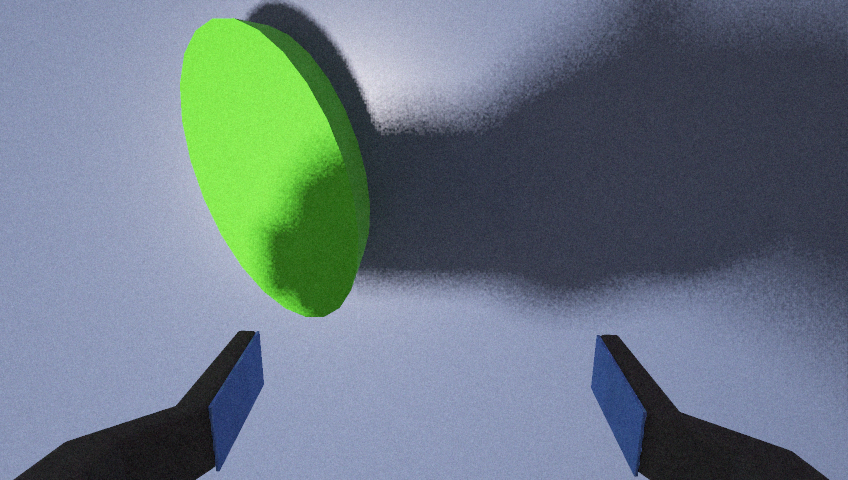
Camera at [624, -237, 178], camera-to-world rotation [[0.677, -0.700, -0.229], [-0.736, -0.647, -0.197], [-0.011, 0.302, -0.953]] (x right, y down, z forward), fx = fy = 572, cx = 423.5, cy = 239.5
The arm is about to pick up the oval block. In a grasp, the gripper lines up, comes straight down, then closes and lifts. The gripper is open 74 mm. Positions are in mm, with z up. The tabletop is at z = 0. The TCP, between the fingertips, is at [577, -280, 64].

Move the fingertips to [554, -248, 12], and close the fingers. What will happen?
It's held firmly, and lifts cleanly.

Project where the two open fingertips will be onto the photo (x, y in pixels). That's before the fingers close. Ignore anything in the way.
[181, 255] and [420, 258]

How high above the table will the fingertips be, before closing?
12 mm

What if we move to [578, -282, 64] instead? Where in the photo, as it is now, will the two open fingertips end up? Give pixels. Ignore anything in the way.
[271, 358] and [603, 362]

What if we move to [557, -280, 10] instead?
[271, 313] and [501, 316]

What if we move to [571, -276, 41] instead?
[260, 319] and [541, 322]

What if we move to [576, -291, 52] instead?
[307, 361] and [606, 365]

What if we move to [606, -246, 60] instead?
[224, 152] and [581, 155]

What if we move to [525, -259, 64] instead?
[57, 444] and [370, 448]
